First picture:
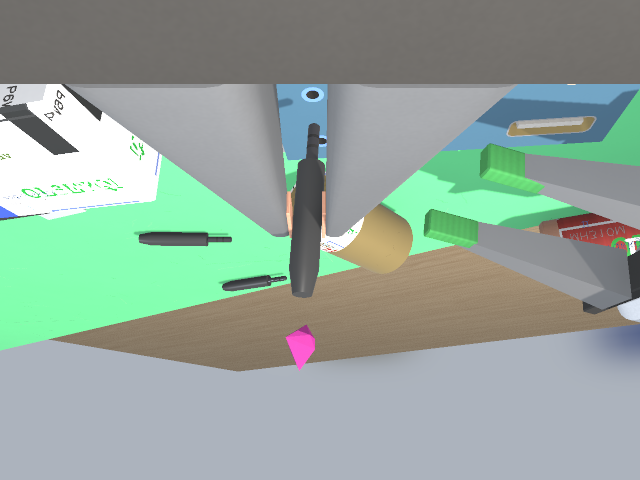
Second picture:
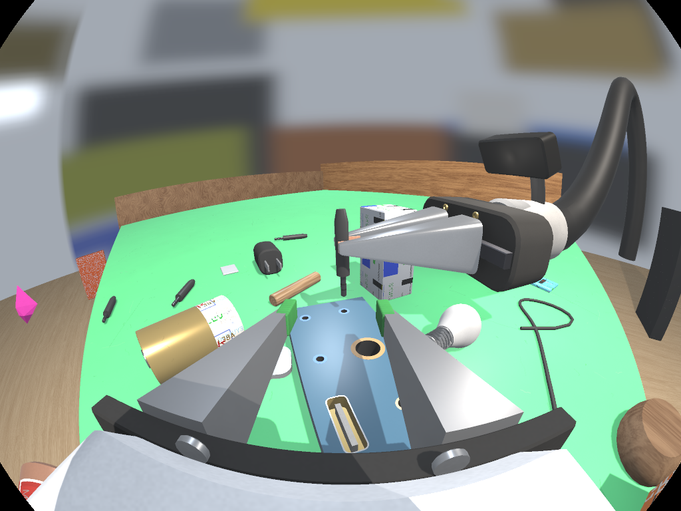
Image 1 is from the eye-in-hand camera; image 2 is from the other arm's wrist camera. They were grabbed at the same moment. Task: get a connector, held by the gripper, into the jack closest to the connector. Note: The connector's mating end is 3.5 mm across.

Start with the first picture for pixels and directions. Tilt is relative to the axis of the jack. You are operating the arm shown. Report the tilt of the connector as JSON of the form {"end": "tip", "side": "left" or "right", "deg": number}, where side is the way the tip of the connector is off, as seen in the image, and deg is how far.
{"end": "tip", "side": "right", "deg": 3}
